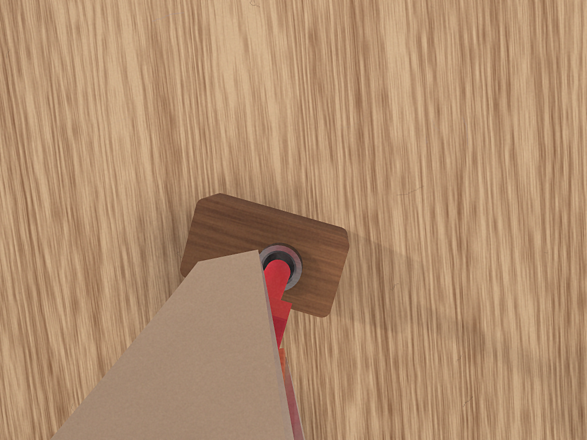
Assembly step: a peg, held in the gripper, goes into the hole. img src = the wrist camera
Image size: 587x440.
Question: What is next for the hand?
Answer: It's lined up and straight, so guide it straight in.

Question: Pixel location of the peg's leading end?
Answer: (277, 271)

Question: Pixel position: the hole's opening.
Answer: (278, 268)

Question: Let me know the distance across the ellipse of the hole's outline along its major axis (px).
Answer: 32 px

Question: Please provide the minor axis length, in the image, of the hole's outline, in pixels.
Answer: 31 px

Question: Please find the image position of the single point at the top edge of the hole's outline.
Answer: (278, 252)

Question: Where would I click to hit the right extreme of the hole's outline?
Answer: (294, 268)

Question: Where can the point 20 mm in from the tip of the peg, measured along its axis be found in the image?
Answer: (272, 283)

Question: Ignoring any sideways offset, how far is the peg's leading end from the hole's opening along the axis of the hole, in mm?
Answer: Can't tell exactly from nearly end-on: probably 0 to 6 mm. A side view would help.

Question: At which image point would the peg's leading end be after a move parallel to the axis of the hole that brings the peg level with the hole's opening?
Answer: (278, 270)

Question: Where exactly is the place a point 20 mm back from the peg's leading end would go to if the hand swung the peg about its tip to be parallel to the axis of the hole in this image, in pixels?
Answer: (272, 283)

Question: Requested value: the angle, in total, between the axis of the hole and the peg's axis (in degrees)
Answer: 0.1°
